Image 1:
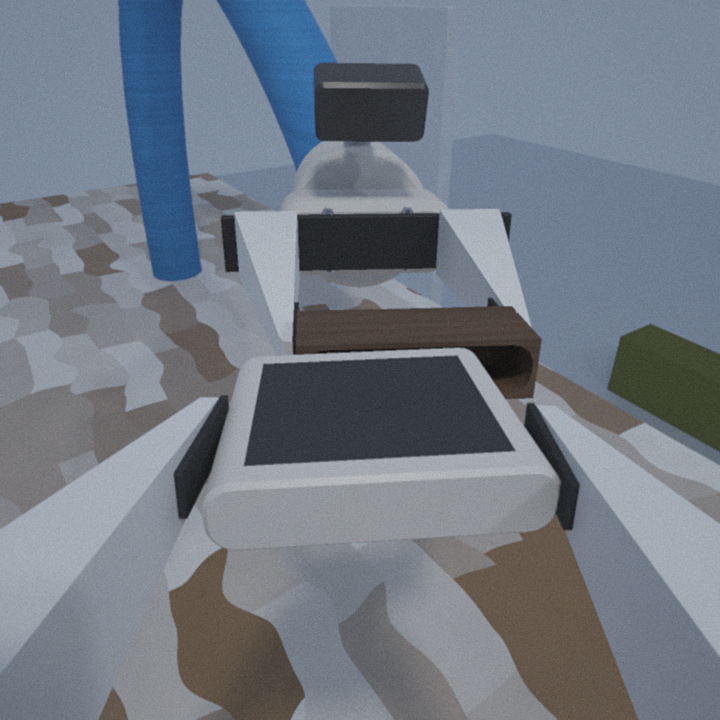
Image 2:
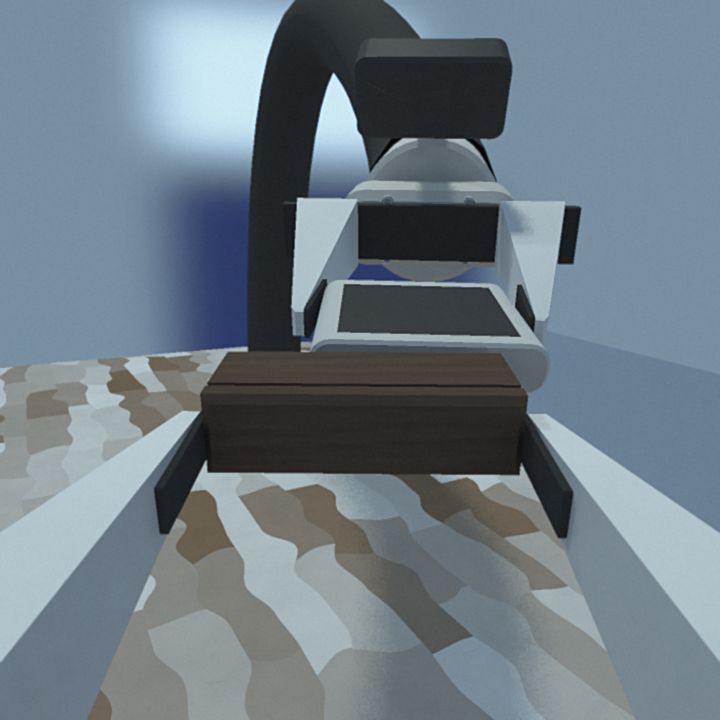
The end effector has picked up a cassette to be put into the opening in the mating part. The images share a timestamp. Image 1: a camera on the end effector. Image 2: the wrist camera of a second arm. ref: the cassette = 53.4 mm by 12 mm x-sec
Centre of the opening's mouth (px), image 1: (419, 373)
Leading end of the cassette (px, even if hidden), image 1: (360, 375)
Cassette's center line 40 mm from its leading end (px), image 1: (378, 474)
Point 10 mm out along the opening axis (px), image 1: (426, 393)
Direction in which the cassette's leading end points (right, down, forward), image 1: [-0.08, -0.38, 0.92]
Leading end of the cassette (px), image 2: (429, 368)
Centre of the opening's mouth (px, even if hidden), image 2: (363, 387)
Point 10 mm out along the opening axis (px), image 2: (364, 370)
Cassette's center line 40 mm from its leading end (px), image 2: (416, 311)
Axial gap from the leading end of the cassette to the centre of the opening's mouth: 5 mm
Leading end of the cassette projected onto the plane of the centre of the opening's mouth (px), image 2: (431, 376)
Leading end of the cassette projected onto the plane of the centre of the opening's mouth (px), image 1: (358, 365)
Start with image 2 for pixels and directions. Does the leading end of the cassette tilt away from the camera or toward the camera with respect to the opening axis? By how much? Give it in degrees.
Away, 3 degrees
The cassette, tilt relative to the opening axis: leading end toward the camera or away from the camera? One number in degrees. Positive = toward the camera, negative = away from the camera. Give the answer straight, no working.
-3
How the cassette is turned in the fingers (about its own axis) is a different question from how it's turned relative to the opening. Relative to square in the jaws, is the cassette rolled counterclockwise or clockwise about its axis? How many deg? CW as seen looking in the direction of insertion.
Counterclockwise, 2 degrees
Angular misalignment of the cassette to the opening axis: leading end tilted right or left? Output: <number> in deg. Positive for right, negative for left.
-1
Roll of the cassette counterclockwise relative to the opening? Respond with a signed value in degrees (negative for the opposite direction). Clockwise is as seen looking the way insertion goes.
1
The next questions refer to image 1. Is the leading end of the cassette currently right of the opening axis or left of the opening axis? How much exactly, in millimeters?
Left, 13 mm
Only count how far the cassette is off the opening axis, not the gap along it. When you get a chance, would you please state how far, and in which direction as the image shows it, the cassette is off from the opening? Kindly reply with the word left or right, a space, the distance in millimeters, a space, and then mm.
left 13 mm
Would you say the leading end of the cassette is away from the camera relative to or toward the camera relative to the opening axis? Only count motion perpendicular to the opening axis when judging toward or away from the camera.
Toward
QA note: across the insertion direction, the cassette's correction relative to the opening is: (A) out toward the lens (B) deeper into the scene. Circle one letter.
B
